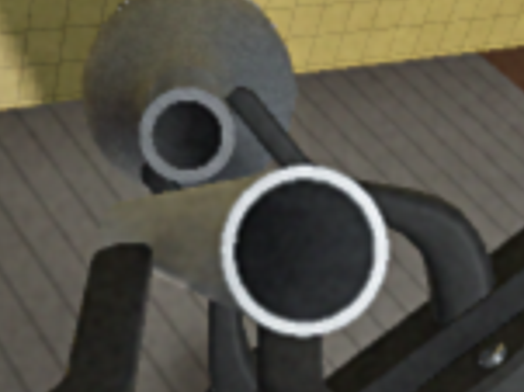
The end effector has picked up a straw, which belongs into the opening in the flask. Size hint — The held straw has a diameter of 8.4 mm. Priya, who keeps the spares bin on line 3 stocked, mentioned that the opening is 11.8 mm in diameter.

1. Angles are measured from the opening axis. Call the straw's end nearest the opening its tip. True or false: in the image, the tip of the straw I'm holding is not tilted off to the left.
False
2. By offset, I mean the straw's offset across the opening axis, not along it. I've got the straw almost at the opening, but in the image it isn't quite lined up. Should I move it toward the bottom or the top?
top
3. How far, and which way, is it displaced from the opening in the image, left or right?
8.0 mm left
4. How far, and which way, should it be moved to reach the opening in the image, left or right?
8.0 mm right
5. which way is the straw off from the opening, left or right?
left
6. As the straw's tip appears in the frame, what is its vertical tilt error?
Tip tilted down
